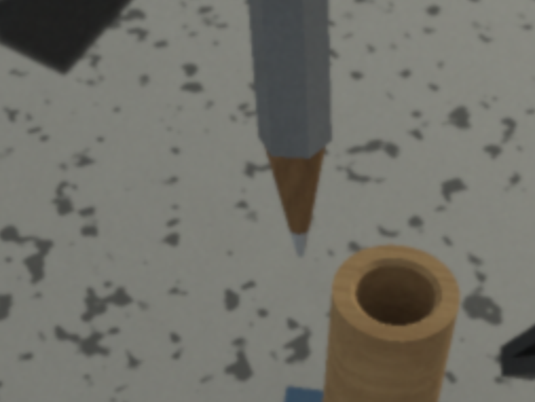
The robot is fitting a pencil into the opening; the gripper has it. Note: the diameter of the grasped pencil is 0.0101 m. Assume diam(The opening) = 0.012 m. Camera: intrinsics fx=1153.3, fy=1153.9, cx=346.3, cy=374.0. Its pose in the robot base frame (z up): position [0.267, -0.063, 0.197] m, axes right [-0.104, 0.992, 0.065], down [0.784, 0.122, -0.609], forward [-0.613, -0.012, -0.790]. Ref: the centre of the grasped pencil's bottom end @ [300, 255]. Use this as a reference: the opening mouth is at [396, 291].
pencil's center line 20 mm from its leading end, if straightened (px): [305, 152]
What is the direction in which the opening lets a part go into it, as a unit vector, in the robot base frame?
[0.00, 0.00, -1.00]
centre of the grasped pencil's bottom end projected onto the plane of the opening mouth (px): [300, 263]
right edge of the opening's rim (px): [436, 295]
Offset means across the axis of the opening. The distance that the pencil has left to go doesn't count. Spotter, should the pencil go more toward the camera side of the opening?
Yes
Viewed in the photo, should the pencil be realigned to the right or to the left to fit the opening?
Right
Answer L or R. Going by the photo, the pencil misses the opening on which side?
L
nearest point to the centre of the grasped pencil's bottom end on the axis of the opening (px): [397, 283]
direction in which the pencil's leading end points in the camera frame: [0.01, 0.71, 0.70]
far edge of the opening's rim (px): [398, 261]
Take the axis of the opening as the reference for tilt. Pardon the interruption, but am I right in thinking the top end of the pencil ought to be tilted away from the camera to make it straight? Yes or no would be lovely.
No
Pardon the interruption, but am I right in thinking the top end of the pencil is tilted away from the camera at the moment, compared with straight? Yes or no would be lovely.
Yes
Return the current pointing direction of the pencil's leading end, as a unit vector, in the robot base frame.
[0.13, 0.09, -0.99]
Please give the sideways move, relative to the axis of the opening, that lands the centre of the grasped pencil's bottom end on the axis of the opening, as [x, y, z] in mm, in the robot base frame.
[3.3, 14.7, 0.0]
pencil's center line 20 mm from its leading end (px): [295, 139]
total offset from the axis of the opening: 15 mm
